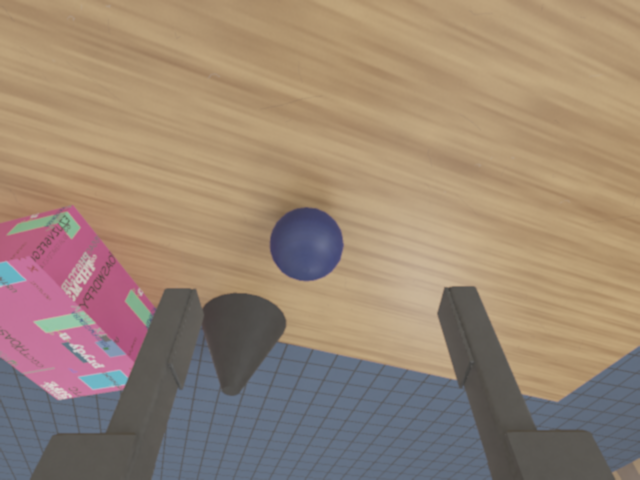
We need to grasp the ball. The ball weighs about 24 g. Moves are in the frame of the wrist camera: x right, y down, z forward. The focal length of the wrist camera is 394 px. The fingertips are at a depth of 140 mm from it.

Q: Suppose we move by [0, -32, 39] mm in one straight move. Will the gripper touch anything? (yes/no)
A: no
